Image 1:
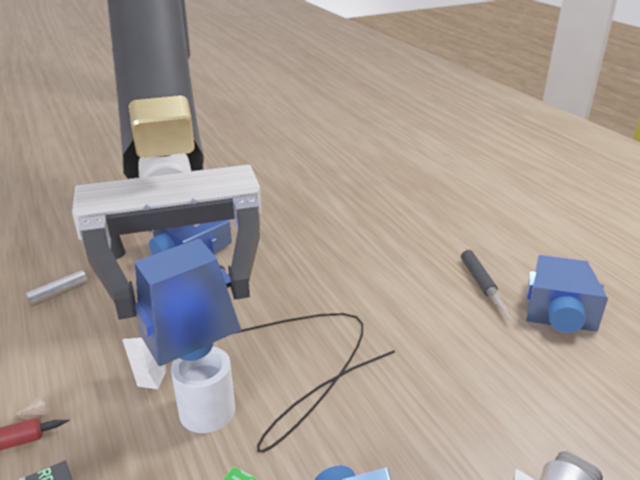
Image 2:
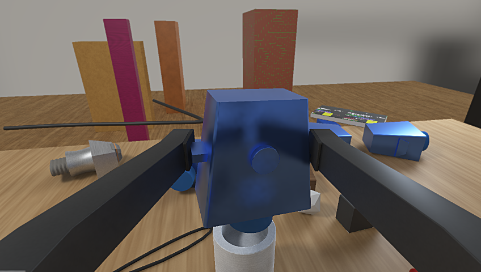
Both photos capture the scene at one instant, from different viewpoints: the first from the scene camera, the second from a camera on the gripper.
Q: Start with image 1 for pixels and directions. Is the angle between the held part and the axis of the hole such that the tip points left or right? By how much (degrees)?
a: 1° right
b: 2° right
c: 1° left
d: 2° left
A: b
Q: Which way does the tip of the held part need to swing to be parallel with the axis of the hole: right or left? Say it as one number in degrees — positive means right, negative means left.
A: -2
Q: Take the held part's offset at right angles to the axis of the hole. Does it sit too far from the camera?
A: Yes.
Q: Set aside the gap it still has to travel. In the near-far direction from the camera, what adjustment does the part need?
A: Move it nearer the camera.
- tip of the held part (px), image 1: (193, 346)
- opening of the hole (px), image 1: (200, 365)
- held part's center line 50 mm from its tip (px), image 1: (181, 287)
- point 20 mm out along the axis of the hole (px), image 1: (197, 342)
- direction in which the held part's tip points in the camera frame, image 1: [0.03, 0.82, 0.57]
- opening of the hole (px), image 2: (244, 228)
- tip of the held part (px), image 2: (249, 217)
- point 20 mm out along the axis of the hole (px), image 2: (244, 201)
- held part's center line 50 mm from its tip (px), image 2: (253, 135)
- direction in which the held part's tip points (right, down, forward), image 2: [-0.04, 0.93, 0.36]
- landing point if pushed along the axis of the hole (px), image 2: (249, 233)
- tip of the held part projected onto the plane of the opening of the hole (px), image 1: (195, 361)
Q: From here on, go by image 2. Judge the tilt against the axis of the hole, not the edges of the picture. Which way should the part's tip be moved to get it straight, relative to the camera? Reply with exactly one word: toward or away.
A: away
